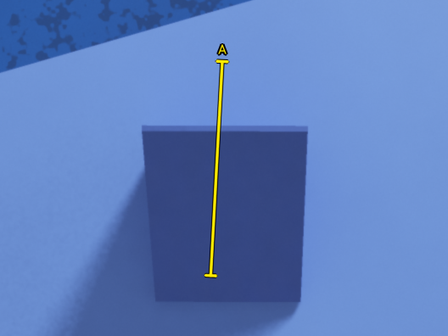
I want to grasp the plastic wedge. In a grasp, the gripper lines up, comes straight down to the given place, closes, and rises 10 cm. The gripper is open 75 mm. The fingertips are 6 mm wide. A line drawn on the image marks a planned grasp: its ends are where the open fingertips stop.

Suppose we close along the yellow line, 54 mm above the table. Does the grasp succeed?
No
